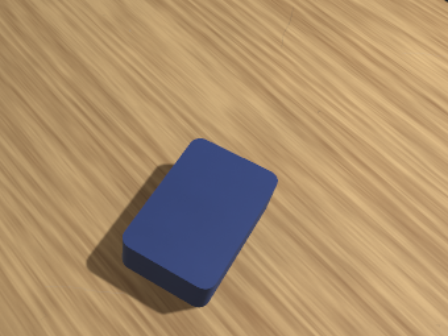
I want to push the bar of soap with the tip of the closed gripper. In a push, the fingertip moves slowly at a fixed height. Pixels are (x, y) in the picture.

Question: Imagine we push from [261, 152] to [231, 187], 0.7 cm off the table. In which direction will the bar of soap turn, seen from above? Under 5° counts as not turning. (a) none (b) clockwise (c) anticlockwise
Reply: a
